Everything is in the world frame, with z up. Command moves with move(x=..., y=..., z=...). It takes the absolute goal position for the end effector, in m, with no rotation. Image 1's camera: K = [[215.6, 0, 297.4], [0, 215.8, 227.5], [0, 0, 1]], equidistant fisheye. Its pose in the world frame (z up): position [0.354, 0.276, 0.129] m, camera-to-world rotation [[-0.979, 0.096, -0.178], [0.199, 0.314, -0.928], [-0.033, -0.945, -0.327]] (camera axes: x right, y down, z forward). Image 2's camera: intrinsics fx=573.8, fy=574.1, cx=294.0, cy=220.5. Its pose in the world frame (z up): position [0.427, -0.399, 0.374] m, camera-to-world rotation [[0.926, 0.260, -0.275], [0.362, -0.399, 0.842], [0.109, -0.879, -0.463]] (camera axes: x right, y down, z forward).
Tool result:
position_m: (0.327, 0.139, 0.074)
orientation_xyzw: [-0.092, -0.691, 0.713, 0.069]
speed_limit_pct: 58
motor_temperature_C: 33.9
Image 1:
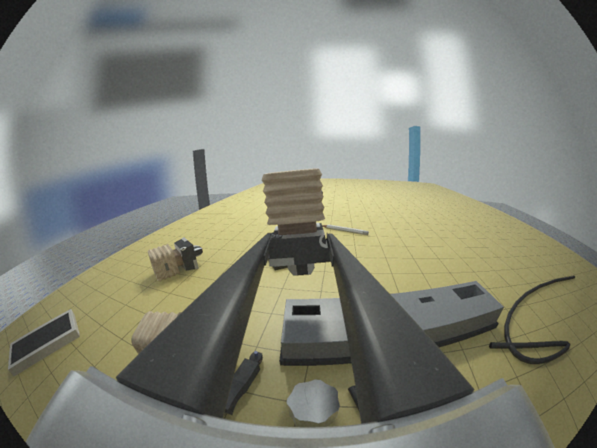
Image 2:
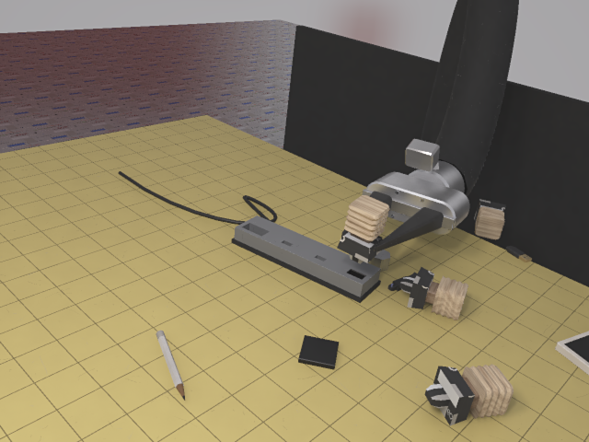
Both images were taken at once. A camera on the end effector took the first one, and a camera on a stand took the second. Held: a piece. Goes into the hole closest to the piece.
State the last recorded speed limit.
58%
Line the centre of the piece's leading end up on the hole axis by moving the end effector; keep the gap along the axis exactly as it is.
move(x=0.327, y=0.151, z=0.074)
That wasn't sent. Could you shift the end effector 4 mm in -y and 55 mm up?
move(x=0.327, y=0.135, z=0.129)
